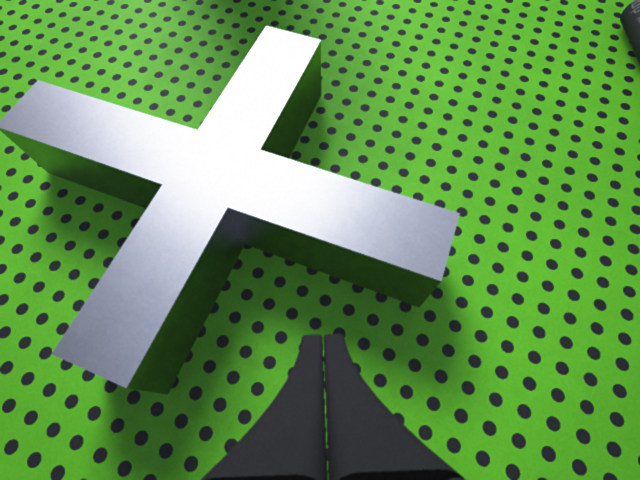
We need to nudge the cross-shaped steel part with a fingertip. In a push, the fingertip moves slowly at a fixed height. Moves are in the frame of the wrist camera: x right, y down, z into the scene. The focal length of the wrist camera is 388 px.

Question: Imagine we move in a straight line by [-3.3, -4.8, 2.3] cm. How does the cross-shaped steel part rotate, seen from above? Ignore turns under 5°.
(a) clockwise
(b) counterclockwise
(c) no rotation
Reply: c

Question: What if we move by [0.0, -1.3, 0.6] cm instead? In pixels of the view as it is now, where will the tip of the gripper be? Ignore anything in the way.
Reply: [323, 306]

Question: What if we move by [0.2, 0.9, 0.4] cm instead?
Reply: [330, 383]

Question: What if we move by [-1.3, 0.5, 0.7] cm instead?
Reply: [279, 369]
